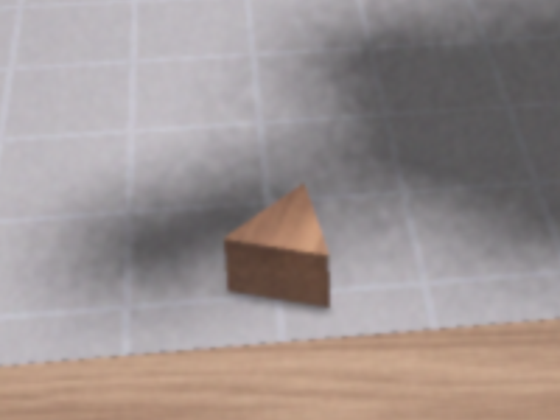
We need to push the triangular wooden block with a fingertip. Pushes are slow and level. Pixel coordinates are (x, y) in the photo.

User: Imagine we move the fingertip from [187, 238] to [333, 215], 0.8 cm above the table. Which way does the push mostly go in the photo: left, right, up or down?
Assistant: right

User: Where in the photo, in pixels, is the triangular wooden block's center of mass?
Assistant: [286, 251]

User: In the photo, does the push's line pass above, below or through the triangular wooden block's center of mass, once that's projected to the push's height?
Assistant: Above it

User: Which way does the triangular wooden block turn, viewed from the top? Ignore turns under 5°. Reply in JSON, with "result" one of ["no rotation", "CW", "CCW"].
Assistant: {"result": "CW"}
